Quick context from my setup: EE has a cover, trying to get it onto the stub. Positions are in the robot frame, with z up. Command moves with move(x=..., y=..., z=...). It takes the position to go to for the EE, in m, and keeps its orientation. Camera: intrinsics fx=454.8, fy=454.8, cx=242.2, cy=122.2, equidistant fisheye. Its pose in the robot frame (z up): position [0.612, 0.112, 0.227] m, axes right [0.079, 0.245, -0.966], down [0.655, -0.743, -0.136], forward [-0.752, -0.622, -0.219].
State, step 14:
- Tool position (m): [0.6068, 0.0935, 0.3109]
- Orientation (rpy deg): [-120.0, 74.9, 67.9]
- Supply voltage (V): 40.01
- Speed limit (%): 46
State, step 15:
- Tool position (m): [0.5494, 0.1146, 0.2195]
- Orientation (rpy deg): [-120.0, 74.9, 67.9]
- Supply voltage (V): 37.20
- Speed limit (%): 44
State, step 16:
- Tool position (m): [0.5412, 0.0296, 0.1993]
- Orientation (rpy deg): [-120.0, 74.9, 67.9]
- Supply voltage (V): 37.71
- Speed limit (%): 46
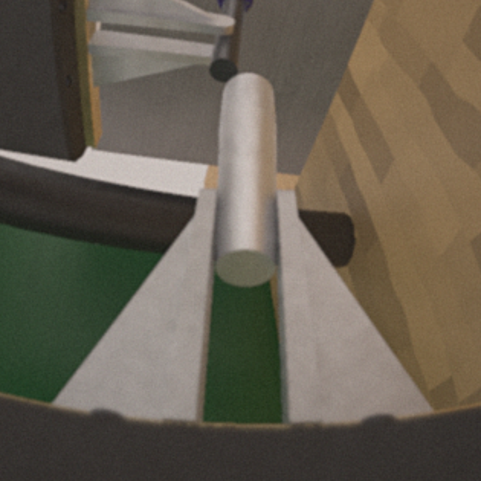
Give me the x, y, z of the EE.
[0.5412, 0.0296, 0.1993]
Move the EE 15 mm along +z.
move(x=0.5412, y=0.0296, z=0.2143)
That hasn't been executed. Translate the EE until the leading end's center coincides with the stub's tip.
move(x=0.5275, y=0.0292, z=0.2075)
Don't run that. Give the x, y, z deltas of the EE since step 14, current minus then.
[-0.0656, -0.0639, -0.1116]
